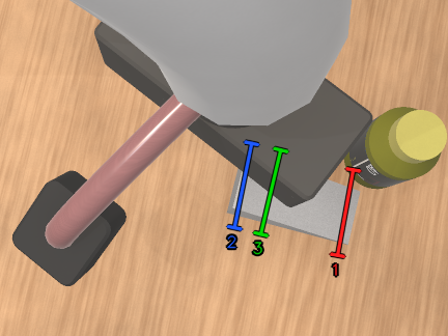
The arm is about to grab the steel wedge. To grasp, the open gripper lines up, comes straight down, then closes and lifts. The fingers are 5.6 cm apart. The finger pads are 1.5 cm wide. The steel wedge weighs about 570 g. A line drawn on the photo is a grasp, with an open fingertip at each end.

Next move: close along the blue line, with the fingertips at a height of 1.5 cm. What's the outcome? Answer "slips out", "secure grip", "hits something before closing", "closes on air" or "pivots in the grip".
secure grip
